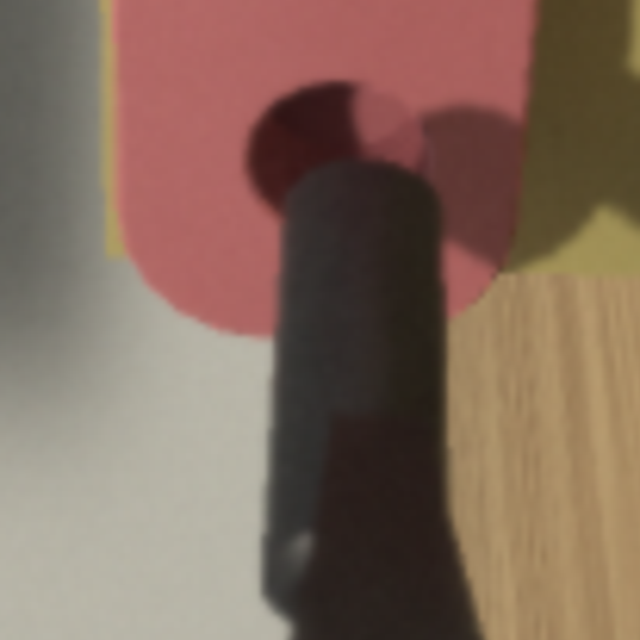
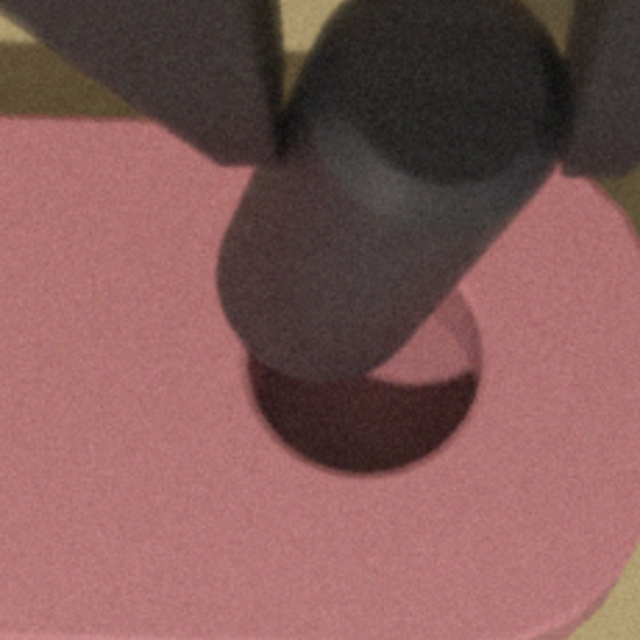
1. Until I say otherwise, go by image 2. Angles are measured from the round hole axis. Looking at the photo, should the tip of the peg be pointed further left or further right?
It should be pointed further right.
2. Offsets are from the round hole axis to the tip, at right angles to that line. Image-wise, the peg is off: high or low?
High
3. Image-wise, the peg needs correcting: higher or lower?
Lower
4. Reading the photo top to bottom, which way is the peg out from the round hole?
Toward the top
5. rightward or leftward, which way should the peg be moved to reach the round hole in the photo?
rightward
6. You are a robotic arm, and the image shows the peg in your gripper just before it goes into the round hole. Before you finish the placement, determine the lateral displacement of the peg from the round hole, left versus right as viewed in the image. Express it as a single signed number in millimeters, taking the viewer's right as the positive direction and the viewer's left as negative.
-2.5 mm
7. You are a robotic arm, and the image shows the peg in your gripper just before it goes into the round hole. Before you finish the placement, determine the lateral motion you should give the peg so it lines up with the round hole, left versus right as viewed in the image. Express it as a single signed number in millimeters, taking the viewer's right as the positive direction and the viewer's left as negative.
+2.5 mm
